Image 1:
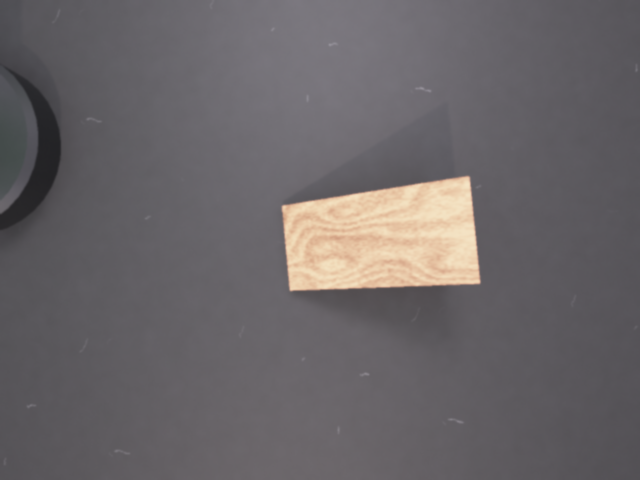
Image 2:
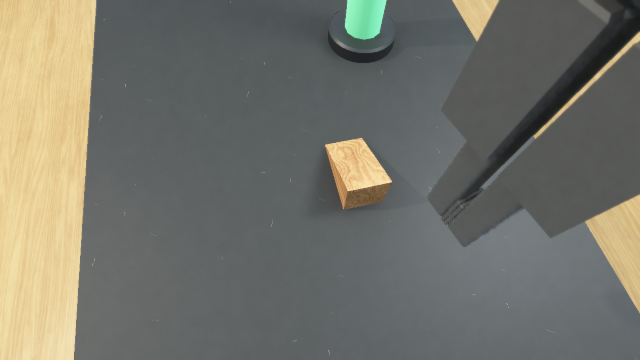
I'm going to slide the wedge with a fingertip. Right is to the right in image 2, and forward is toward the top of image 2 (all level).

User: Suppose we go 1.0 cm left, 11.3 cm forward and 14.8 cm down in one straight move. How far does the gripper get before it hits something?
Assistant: All the way
